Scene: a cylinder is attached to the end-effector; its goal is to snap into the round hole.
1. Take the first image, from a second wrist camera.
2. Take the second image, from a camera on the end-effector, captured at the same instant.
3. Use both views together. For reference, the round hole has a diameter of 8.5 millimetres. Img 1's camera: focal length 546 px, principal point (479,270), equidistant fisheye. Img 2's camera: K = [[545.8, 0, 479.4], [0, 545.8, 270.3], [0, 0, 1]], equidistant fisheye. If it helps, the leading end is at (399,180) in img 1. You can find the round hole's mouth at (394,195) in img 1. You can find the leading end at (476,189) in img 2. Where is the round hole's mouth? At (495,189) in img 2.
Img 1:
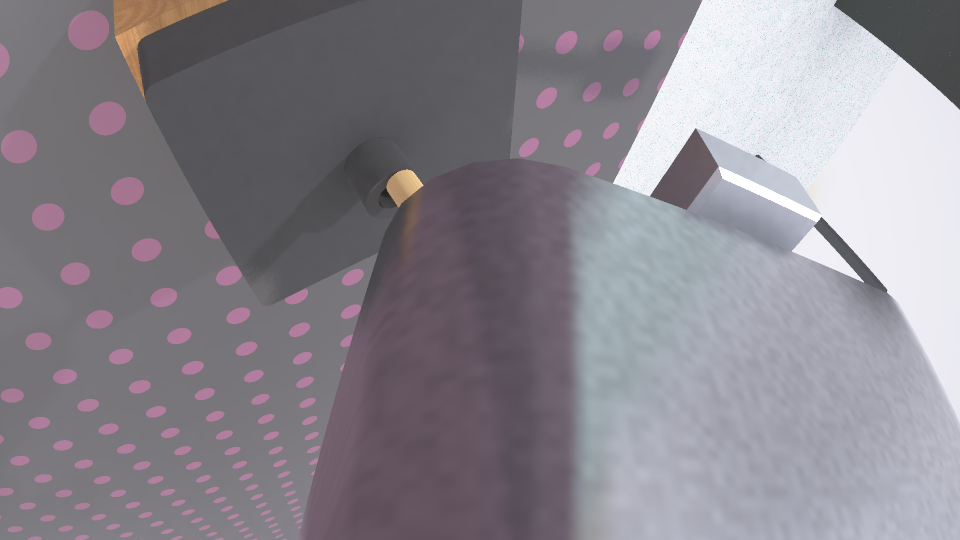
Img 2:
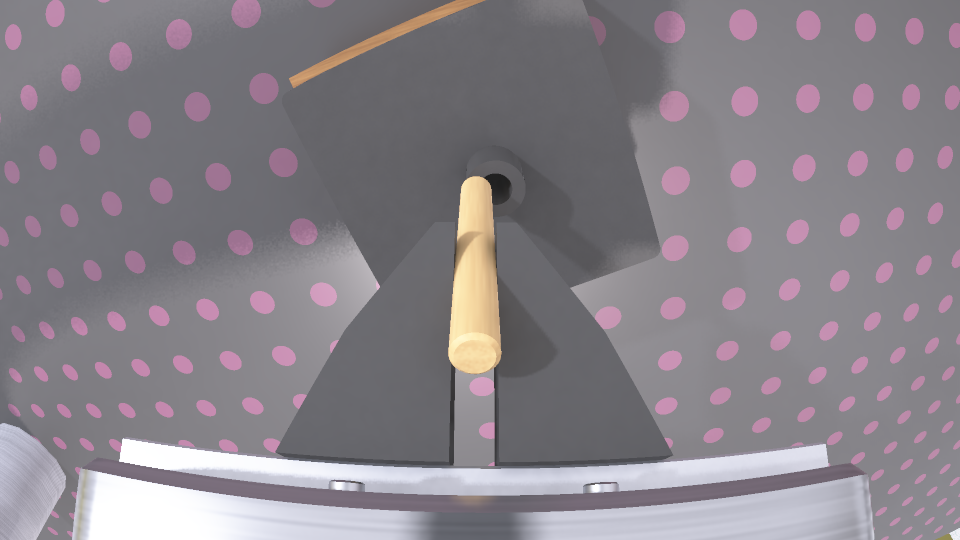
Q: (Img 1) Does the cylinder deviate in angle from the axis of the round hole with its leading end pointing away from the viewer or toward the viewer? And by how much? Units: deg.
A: 0°
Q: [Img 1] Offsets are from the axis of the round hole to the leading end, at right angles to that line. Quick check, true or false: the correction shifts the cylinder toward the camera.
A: False
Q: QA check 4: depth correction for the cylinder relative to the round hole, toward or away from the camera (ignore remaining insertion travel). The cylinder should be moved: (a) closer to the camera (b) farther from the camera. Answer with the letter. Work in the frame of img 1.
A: b
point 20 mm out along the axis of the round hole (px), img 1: (434,254)
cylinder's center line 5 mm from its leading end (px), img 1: (409,194)
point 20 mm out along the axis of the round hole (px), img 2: (498,221)
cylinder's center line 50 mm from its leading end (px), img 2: (475,293)
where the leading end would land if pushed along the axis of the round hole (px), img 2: (476,189)
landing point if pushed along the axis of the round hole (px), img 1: (399,179)
